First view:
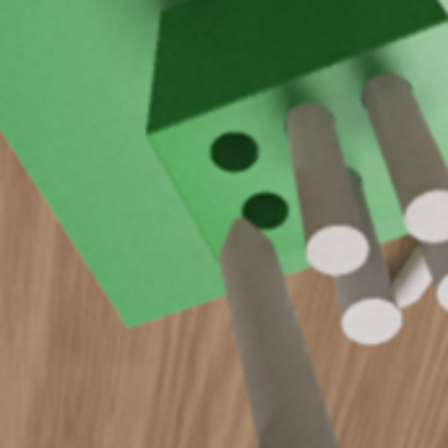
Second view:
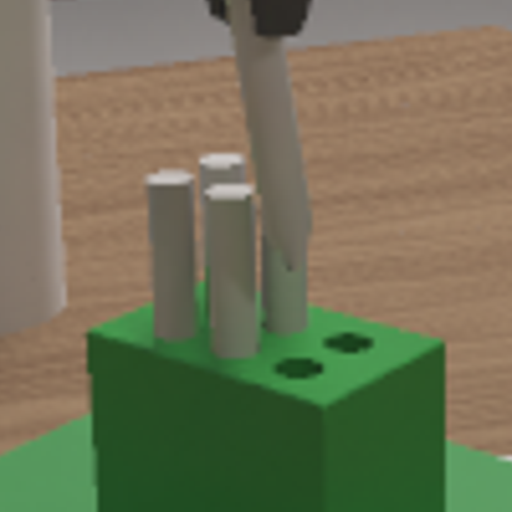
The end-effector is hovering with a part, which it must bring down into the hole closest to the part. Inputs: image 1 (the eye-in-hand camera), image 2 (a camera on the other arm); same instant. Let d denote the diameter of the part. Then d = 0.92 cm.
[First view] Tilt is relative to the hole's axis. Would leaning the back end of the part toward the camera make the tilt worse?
Yes
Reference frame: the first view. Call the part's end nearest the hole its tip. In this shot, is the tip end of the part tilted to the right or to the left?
It's tilted to the left.
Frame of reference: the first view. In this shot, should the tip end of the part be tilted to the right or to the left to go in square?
It should be tilted to the right.
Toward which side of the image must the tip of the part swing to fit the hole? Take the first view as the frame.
Right
